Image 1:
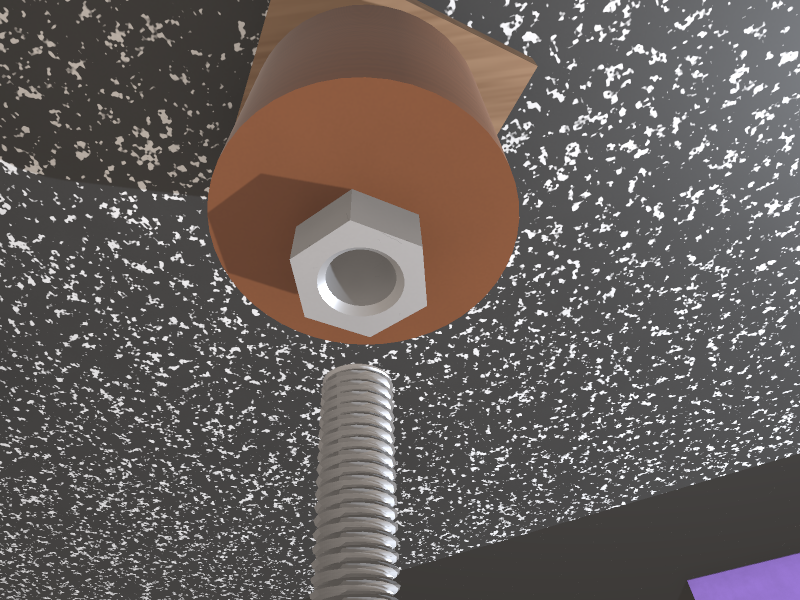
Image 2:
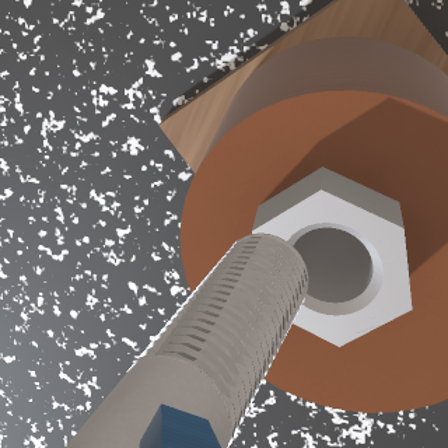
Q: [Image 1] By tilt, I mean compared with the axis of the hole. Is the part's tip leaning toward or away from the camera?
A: It's leaning toward the camera.
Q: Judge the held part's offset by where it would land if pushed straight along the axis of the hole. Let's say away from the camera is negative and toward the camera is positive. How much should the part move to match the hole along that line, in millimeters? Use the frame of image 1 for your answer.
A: +13.3 mm
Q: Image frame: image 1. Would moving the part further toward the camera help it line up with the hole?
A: Yes
